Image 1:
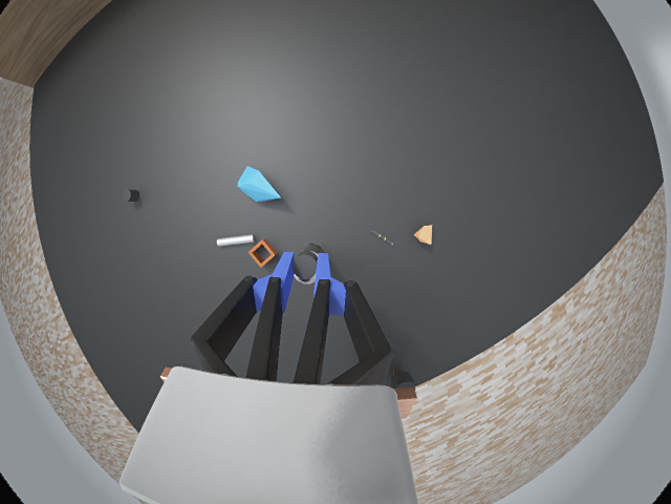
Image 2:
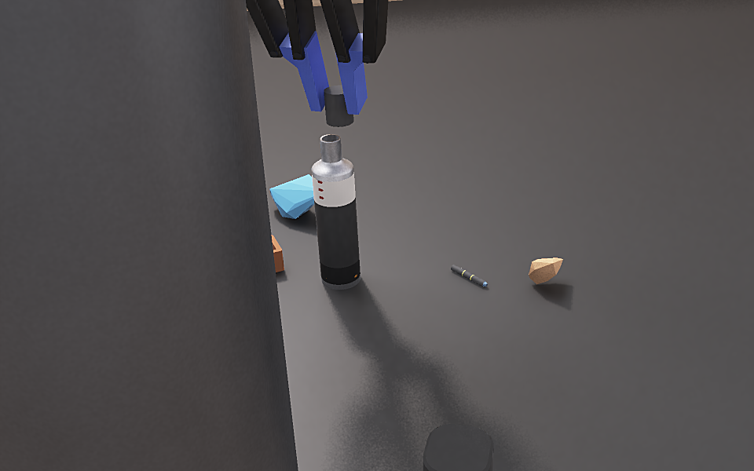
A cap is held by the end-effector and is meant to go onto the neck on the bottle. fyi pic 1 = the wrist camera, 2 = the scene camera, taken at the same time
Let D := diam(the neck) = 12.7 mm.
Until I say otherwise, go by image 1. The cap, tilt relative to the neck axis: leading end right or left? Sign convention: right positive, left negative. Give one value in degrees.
1

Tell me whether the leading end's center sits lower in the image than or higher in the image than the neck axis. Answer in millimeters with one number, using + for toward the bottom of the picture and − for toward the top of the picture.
-12.2

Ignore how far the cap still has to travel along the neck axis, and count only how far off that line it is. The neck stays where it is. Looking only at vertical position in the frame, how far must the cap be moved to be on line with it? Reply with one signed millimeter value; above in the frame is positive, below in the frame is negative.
-12.2 mm
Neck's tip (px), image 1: [305, 275]
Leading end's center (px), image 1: [307, 261]
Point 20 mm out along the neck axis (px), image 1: [302, 282]
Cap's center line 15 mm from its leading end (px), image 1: [305, 265]
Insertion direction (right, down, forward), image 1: [-0.04, -0.13, 0.99]
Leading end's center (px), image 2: [340, 122]
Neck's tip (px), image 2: [330, 138]
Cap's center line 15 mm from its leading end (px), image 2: [338, 98]
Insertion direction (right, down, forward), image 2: [0.04, 0.86, 0.50]
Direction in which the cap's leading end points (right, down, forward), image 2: [0.04, 0.87, 0.48]
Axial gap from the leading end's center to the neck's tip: 5.8 mm
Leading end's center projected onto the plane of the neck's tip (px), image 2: [340, 130]
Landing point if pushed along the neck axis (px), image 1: [307, 260]
